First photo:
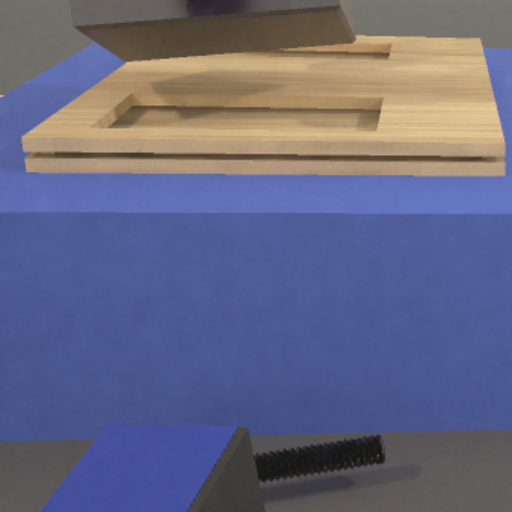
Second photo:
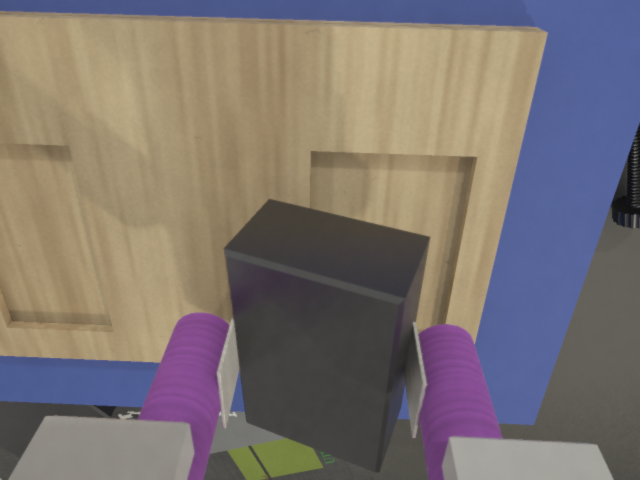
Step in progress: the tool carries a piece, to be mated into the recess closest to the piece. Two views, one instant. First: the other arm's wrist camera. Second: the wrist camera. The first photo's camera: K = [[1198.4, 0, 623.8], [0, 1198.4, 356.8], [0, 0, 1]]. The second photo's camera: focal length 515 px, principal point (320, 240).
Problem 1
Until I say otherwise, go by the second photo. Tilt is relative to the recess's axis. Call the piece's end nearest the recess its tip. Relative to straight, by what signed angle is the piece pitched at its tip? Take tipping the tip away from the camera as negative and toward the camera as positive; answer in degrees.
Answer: +4°

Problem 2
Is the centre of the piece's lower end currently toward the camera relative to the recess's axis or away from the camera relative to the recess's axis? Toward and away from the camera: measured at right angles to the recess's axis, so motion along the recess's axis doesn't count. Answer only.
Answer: away

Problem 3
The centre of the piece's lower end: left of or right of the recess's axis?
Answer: left

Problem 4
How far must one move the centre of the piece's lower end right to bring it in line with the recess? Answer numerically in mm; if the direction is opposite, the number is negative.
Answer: 11.1

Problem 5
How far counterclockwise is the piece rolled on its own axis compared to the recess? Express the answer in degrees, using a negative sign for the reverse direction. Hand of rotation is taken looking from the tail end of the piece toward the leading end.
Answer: -1

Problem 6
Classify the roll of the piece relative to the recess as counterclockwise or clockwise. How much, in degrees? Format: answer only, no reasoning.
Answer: clockwise, 1°

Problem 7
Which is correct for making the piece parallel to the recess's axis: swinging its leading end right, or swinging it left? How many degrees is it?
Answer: left, 21°

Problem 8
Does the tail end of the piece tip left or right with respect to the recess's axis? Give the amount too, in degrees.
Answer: left, 21°
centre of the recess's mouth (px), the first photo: (248, 111)
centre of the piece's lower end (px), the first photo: (225, 37)
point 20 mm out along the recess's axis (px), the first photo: (241, 23)
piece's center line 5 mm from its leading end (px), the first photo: (223, 16)
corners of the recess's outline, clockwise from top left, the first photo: (89, 127), (131, 93), (383, 97), (376, 131)
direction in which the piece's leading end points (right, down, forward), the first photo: [0.11, 0.99, 0.06]
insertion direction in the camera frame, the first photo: [-0.05, 0.92, 0.39]
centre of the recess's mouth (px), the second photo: (382, 260)
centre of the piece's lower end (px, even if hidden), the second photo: (342, 310)
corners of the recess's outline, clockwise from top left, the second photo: (310, 151), (477, 156), (440, 347), (307, 342)
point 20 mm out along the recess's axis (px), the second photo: (388, 306)
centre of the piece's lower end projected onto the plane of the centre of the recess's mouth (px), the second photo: (342, 275)
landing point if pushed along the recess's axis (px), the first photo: (231, 102)
